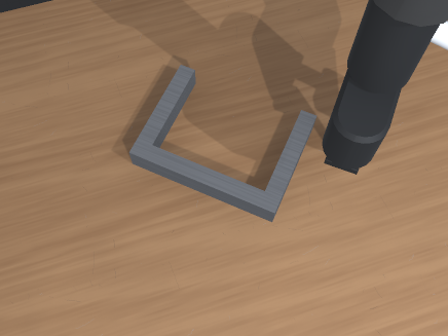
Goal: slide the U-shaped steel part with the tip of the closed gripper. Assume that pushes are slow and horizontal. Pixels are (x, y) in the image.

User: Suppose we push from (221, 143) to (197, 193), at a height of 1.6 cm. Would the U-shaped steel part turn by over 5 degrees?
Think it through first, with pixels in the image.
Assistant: In the image, it goes mostly down.
The center of mass is at (217, 153).
The push's line passes through the center of mass.
Pushing down, through the center of mass, slides it with almost no turn.
Answer: No
